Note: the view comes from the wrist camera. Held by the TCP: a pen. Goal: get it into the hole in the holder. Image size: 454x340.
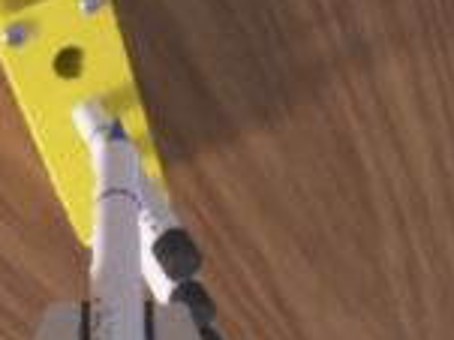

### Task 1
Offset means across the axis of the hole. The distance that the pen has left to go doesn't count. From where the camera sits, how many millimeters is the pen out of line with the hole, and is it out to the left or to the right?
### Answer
3 mm, to the right
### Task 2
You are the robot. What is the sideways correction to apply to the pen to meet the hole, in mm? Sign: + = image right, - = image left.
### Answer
-3 mm
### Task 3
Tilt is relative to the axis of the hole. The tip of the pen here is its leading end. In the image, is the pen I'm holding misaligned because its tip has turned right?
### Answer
Yes
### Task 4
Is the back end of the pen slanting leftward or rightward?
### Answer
It slants leftward.
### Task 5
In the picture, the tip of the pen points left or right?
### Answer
right
